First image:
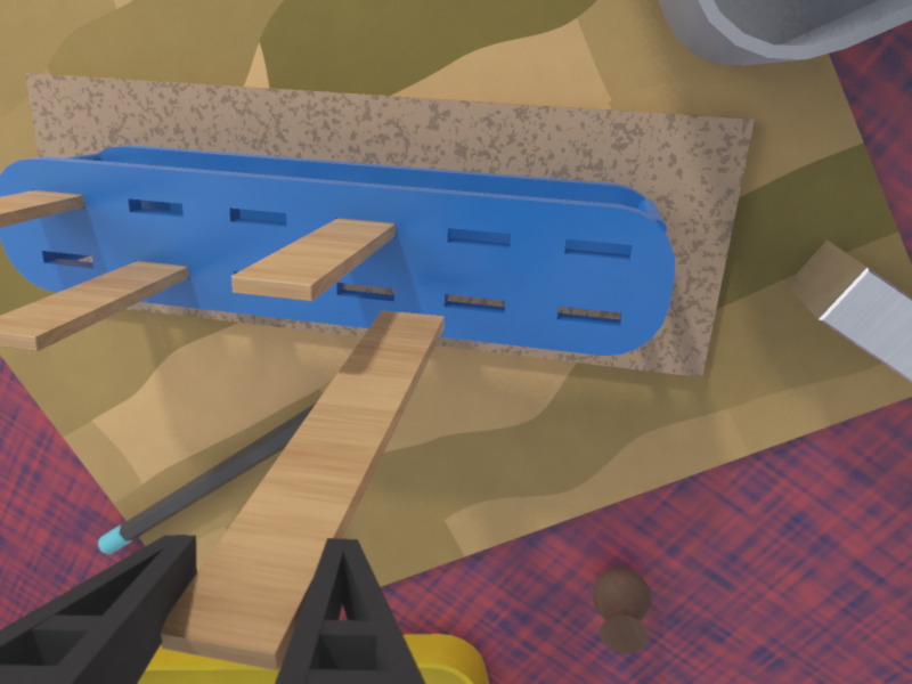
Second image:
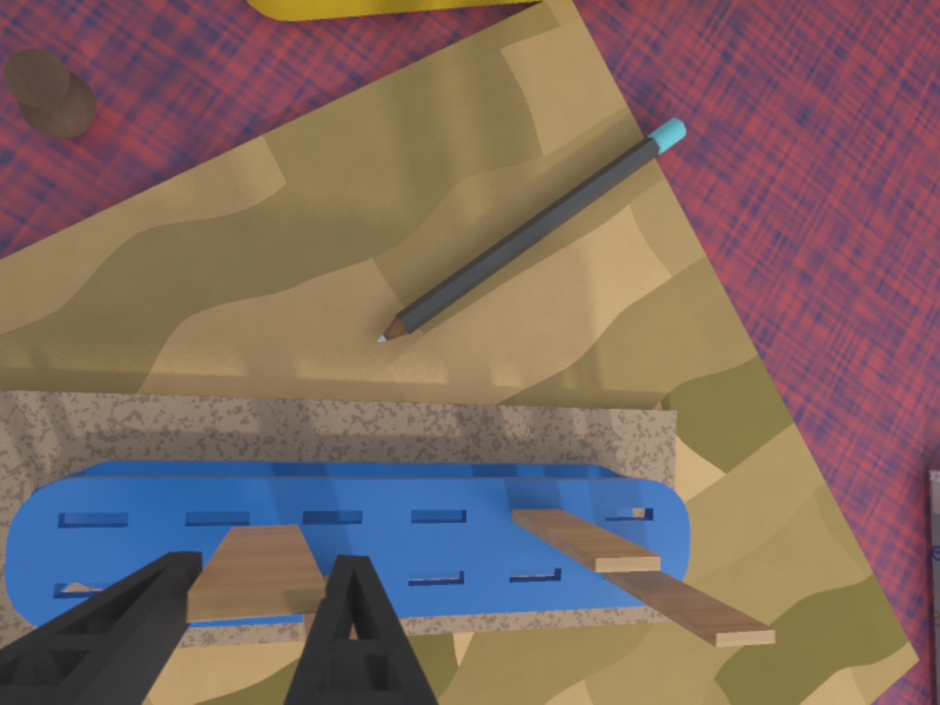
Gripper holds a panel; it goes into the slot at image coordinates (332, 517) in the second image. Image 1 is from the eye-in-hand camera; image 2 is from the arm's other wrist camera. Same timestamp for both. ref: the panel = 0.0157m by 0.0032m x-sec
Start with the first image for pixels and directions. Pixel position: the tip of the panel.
[412, 319]
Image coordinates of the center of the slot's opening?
[365, 291]
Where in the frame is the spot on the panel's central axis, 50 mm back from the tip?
[343, 437]
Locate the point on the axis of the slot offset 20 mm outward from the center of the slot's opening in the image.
[340, 314]
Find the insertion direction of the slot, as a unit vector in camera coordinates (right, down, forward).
[0.18, -0.35, 0.92]
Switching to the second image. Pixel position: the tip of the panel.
[264, 532]
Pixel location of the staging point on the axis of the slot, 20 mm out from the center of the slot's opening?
[338, 532]
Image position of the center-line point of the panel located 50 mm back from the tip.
[262, 556]
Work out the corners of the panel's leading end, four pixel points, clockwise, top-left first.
[231, 527], [297, 524], [297, 537], [231, 540]
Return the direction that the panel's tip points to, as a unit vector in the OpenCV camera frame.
[-0.27, 0.15, 0.95]
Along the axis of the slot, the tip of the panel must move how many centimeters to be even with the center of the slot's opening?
1.75 cm
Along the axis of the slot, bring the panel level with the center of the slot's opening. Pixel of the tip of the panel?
[266, 519]
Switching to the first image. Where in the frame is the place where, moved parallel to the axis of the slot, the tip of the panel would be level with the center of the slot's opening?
[428, 298]
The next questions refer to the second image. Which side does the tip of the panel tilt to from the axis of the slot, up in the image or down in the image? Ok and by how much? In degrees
down, 7°
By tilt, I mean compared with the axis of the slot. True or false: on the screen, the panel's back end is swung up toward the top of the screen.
True
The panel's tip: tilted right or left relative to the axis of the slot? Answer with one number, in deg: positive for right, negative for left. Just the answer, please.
-1
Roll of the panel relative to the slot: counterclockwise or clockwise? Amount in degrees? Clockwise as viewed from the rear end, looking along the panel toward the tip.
counterclockwise, 1°
